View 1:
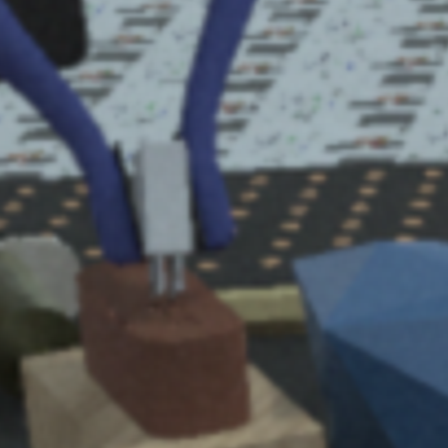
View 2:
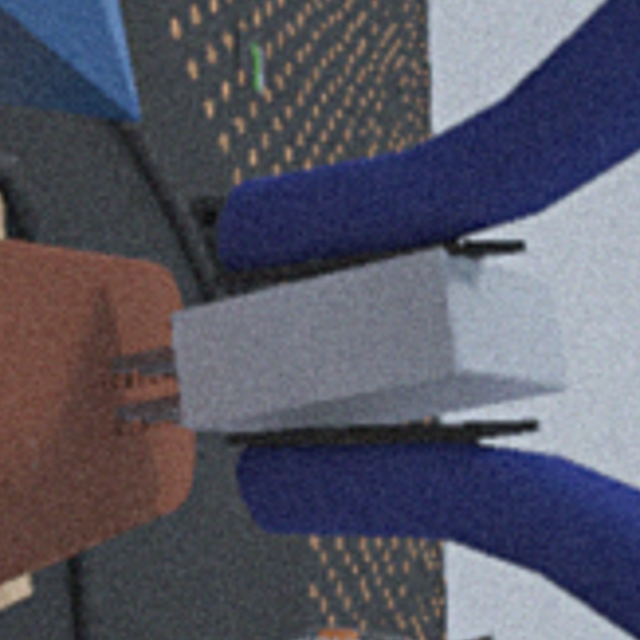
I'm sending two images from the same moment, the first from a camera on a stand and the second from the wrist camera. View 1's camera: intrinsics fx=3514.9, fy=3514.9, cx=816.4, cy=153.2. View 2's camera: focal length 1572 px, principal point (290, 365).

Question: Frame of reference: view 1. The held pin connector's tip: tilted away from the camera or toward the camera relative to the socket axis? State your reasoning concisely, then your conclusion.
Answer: If it were straight, the held pin connector would be seen about 74° from end-on
It's seen about 94° from end-on
Its tail end leans 94 - 74 = 20° away from the camera, so its tip points toward the camera
Final answer: toward
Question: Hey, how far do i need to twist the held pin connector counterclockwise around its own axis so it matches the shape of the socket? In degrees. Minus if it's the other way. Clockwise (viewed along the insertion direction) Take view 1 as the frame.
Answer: 8
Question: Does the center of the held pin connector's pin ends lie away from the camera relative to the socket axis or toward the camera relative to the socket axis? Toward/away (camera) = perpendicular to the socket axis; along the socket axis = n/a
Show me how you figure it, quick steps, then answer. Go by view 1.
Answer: View 1: tip at (167, 293), socket at (173, 313)
View 2: tip at (173, 395), socket at (144, 397)
Let g be the gap along the axis, d the offset away from view 1's camera, and s the offset to the right in view 1
s ≈ -0.7 mm
In view 1 it looks 4.0 mm out along the axis: 0.96 g + 0.29 d = 4.0
In view 2 it looks 2.2 mm out along the axis: 0.96 g - 0.27 d + 0.06 s = 2.2
Solving: g = 3.2 mm, d = 3.1 mm
Final answer: away
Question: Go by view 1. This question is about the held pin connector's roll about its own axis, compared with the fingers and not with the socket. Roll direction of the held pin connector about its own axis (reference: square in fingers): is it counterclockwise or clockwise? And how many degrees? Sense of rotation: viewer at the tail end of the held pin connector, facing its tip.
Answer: 7° clockwise
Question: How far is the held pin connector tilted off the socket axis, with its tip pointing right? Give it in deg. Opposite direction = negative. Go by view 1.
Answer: -2
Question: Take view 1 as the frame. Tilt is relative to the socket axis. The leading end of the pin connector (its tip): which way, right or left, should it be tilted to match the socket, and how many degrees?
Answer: Right, 2°
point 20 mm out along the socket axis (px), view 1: (162, 211)
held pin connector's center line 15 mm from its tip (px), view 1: (162, 214)
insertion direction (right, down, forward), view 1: [0.05, 0.97, 0.26]
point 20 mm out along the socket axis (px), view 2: (399, 379)
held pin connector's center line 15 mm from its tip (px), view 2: (345, 359)
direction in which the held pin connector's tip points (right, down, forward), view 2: [-0.85, 0.18, 0.50]
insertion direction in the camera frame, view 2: [-0.98, 0.07, 0.18]
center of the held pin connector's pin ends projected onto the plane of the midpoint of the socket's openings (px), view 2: (132, 398)
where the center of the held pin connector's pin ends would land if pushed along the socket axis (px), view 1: (168, 309)
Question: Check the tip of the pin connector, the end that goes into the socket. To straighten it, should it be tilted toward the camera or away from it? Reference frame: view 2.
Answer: Toward the camera
